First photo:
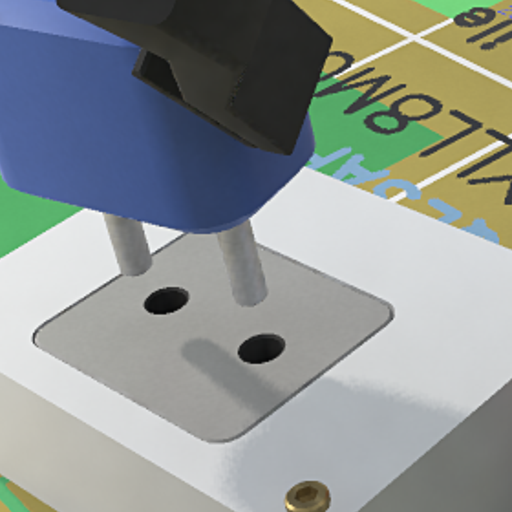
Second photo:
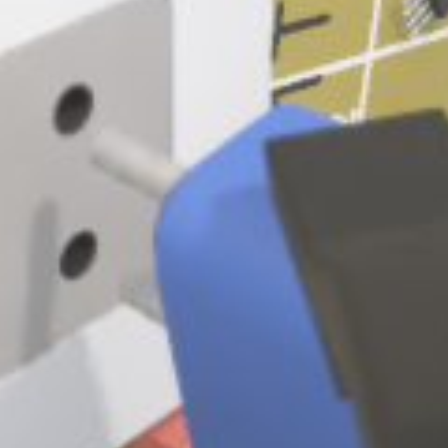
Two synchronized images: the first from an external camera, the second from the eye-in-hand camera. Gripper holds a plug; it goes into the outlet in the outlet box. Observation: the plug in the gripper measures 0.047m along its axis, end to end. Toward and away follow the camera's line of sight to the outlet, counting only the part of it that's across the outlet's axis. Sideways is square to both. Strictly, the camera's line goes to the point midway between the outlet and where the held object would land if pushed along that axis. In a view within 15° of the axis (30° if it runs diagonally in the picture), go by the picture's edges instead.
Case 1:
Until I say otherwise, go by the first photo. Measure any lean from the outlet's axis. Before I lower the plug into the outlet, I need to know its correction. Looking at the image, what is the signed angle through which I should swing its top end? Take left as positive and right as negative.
-2°
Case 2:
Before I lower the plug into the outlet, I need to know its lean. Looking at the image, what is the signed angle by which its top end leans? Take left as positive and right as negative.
2°
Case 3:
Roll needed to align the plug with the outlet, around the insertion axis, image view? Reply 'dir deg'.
cw 11
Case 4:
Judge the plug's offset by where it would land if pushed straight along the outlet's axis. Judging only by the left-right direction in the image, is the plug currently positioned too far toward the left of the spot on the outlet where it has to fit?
Yes
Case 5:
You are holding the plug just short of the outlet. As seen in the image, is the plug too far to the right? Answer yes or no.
No
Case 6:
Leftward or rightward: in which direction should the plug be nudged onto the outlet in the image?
Rightward
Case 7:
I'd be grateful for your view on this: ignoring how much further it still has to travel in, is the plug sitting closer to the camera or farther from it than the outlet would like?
closer
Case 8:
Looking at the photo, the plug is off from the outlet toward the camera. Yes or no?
Yes
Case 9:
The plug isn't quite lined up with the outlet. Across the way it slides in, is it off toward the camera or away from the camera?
toward
